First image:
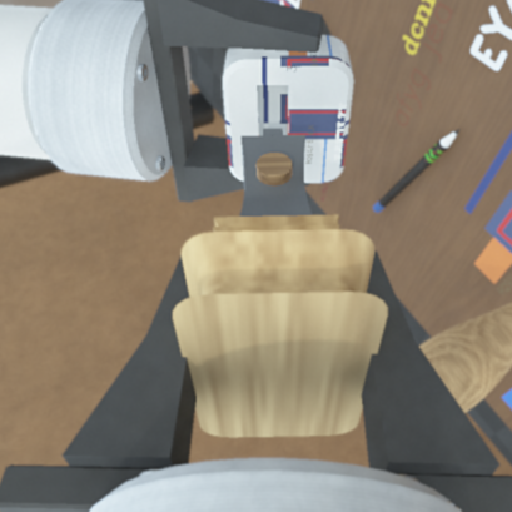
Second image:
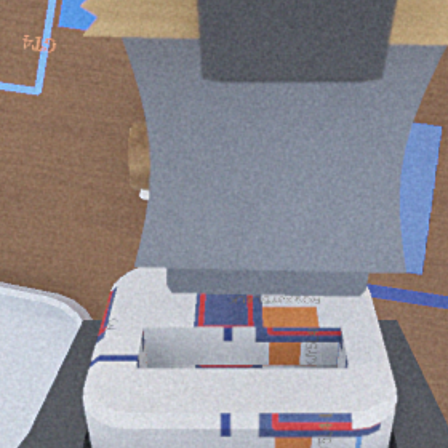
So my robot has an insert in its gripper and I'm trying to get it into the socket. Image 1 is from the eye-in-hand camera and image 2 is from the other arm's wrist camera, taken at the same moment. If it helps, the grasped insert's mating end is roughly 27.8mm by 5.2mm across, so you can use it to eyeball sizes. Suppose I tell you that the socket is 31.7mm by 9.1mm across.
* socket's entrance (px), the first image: (273, 130)
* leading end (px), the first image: (272, 164)
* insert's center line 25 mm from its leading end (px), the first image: (274, 230)
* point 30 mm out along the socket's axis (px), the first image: (272, 199)
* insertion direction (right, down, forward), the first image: [0.02, -0.65, 0.76]
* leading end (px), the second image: (265, 284)
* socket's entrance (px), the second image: (242, 347)
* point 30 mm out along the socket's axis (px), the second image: (242, 174)
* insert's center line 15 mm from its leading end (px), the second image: (270, 192)
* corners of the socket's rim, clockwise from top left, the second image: (143, 327), (341, 327), (349, 368), (135, 368)
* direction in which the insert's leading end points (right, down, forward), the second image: [-0.03, 0.86, 0.51]
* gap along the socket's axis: 12.1 mm
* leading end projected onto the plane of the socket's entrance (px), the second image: (263, 347)
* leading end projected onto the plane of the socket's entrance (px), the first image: (273, 139)

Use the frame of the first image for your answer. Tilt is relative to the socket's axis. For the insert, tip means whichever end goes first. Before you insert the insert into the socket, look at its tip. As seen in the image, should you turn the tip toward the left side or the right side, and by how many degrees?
The right side, 2 degrees

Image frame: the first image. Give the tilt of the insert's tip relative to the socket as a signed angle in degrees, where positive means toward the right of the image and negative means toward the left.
-2°

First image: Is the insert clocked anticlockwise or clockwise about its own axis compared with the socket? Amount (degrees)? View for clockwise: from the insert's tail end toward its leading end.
0 deg

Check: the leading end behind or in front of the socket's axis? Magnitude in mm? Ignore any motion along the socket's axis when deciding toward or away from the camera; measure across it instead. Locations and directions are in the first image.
3.3 mm behind

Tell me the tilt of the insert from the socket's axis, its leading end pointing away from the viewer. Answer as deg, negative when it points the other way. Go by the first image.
-1

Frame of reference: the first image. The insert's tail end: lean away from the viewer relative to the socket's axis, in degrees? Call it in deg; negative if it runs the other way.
1

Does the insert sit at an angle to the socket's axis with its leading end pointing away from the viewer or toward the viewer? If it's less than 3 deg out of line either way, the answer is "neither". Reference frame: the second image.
neither
